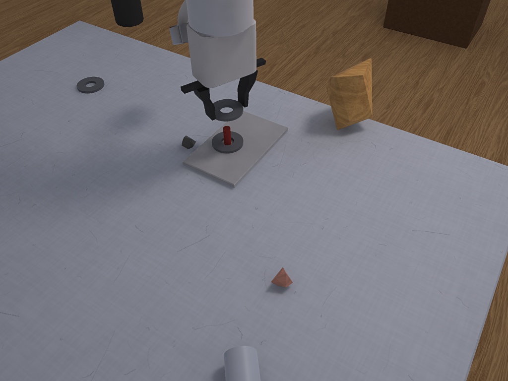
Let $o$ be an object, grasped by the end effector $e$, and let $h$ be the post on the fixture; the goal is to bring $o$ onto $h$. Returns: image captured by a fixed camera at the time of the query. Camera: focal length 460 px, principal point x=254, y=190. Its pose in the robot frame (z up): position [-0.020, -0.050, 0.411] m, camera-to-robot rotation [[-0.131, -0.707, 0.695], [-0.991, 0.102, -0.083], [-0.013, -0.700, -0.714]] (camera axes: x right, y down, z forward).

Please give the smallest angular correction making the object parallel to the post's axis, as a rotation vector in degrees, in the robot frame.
[0, 0, 0]

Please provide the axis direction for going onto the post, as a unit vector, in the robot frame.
[0.00, 0.00, -1.00]

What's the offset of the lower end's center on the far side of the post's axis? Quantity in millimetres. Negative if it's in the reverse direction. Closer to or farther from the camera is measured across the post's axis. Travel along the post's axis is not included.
-1.0
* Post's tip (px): x=226, y=128
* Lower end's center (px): x=226, y=111
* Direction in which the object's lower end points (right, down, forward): [0.01, 0.70, 0.72]
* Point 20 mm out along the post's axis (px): x=225, y=115
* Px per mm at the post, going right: 0.8
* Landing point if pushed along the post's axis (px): x=227, y=128
